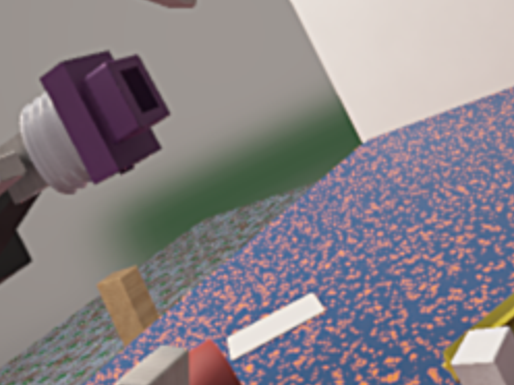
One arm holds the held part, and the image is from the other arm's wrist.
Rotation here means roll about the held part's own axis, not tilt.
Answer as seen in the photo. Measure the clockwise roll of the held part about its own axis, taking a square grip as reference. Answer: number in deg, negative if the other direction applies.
-2
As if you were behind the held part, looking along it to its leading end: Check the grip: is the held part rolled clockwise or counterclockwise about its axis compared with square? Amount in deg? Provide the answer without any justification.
2° clockwise
